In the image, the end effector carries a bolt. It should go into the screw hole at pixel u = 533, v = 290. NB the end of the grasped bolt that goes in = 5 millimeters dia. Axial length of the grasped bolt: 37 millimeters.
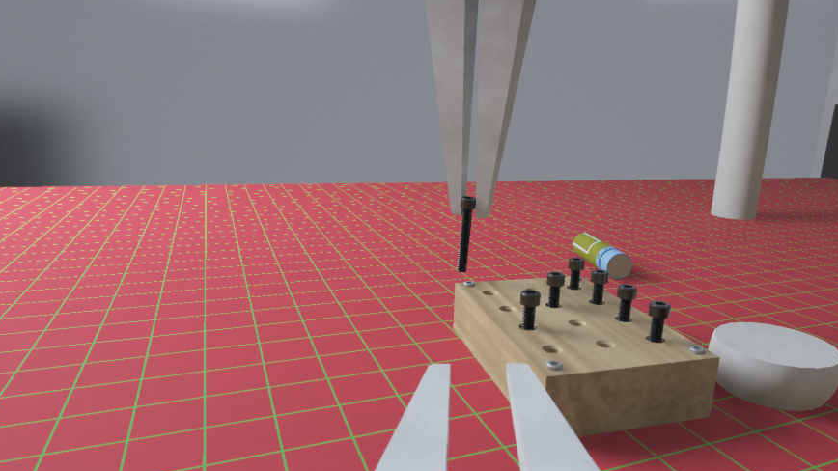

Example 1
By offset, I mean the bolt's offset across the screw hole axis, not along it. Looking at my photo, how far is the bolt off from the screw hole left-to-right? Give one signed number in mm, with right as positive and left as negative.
-35 mm
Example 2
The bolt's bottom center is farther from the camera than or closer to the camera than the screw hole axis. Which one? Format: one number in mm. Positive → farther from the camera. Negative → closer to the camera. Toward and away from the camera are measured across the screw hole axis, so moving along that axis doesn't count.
11
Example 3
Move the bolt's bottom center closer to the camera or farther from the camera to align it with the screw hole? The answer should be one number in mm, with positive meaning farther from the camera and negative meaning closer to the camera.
-11
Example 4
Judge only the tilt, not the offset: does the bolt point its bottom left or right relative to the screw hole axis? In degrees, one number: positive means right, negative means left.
-3.5
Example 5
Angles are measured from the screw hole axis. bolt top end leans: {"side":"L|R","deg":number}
{"side":"R","deg":3.5}
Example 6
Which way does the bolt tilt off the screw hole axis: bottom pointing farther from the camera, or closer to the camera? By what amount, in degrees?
farther, 4.6°
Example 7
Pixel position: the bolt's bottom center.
(461, 271)
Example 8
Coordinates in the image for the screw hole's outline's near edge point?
(533, 292)
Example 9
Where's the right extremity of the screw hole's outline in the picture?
(538, 290)
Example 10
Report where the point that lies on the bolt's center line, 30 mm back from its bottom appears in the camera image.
(467, 212)
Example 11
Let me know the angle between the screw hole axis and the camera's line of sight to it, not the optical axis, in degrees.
72.5°
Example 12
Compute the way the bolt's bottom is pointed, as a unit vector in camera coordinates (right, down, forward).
[-0.10, 0.93, 0.34]
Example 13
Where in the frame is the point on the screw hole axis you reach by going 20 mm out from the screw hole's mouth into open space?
(536, 249)
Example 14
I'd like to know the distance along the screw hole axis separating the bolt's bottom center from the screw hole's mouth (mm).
4 mm
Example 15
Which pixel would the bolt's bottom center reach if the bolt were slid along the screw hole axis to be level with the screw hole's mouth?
(461, 279)
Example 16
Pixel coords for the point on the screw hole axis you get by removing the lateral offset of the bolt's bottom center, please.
(533, 281)
